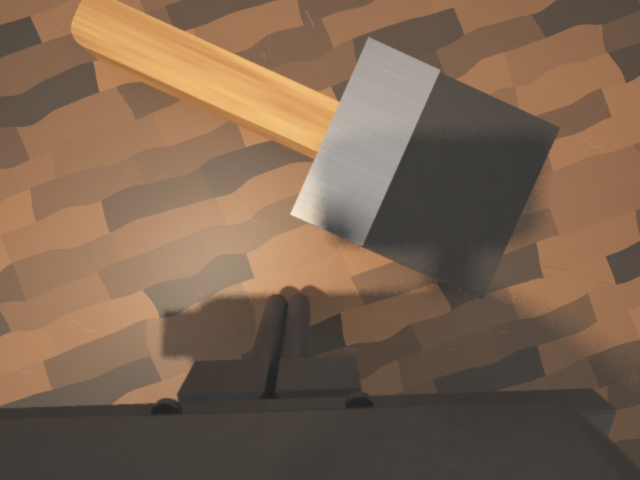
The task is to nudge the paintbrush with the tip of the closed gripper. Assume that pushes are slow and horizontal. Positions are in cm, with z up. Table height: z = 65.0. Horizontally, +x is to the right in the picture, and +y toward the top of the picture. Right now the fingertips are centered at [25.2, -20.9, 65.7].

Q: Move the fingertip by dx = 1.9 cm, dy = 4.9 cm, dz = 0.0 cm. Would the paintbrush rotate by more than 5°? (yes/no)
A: no

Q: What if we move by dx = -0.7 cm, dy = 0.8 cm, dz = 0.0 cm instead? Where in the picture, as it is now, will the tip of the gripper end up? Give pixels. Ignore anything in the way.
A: [268, 290]
